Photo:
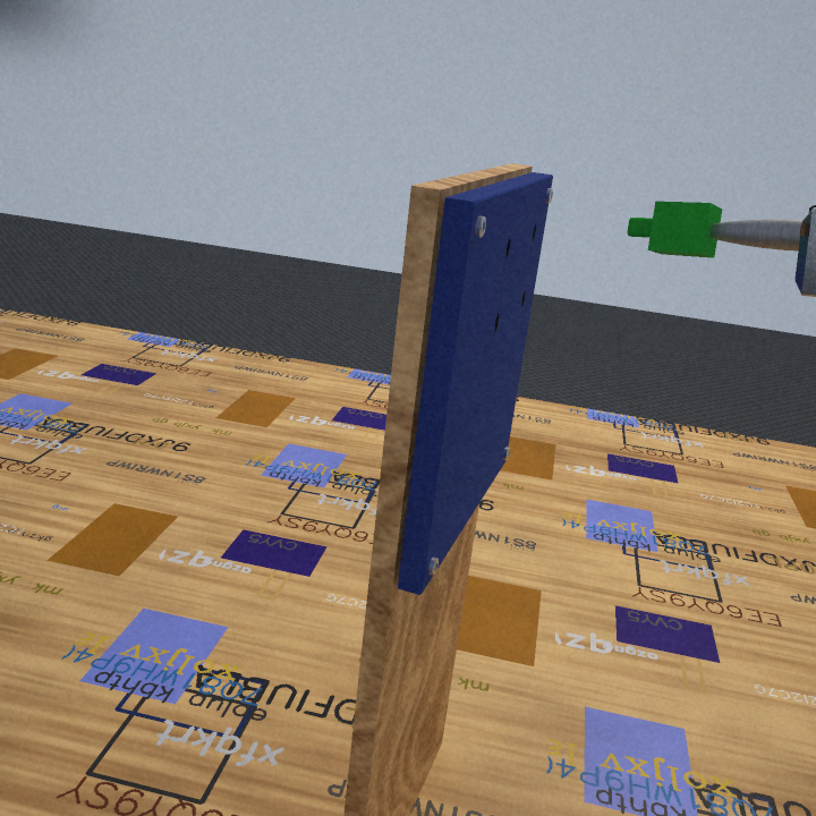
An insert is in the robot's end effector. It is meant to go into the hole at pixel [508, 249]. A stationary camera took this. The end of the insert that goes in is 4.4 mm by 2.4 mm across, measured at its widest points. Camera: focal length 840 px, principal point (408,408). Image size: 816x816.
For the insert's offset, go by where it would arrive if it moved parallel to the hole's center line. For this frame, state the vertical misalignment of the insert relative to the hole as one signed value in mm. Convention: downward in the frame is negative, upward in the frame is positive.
+10 mm

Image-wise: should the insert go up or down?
Down

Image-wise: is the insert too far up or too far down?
Too far up

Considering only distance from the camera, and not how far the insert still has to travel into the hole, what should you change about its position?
Move it farther from the camera

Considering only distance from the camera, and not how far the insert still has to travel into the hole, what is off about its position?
It is too close to the camera

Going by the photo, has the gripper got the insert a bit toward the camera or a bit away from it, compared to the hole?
A bit toward the camera, 3 mm.

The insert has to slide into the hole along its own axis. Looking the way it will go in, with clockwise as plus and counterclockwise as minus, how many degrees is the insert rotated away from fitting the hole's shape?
+12°

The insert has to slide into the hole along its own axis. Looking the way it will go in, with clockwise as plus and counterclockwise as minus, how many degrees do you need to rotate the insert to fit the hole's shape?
-12°

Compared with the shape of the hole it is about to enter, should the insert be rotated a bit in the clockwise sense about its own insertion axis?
No

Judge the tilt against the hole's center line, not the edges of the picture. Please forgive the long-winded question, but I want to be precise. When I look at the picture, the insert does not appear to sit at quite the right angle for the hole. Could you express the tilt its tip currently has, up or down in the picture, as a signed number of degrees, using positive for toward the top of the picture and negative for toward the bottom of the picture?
-5°

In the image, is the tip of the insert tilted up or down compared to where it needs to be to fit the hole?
down

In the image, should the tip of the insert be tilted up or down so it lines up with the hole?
up

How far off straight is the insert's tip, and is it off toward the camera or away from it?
20°, away from the camera
